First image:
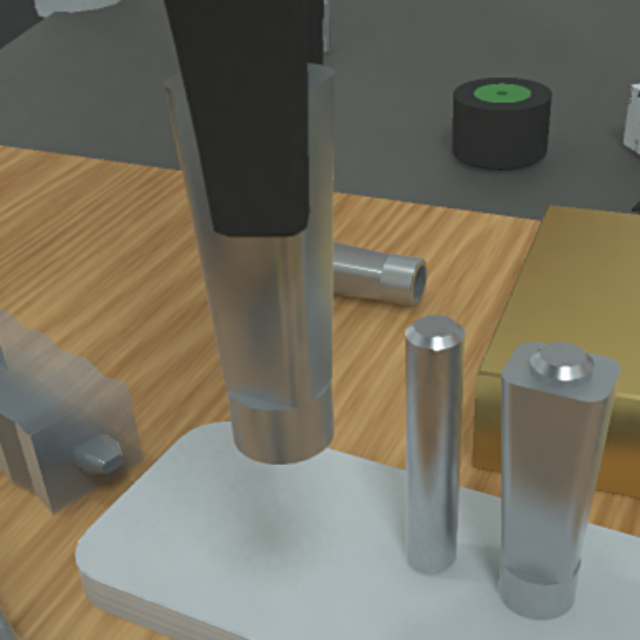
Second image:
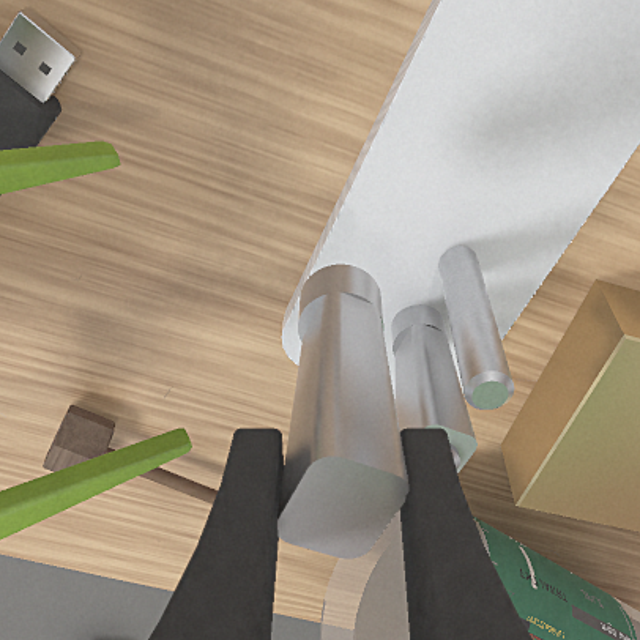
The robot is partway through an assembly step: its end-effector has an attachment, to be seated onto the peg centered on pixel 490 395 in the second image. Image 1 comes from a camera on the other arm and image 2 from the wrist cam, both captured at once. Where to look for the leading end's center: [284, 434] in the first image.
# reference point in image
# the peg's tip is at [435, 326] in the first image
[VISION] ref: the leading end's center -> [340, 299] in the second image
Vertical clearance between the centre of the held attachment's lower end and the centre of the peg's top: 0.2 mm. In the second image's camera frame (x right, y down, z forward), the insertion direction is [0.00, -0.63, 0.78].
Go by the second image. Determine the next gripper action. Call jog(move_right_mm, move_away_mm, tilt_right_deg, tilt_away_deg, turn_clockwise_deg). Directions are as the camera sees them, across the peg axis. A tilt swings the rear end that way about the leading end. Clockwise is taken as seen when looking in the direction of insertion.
jog(22.2, 23.9, 0, 0, 0)
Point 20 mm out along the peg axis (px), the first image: [437, 198]
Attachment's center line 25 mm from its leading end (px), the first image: [267, 256]
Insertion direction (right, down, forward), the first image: [0.04, 0.80, 0.60]
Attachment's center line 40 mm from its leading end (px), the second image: [340, 479]
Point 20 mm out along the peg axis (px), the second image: [509, 477]
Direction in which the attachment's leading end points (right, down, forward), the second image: [0.00, -0.63, 0.78]
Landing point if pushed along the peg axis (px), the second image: [340, 298]
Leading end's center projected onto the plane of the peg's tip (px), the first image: [284, 435]
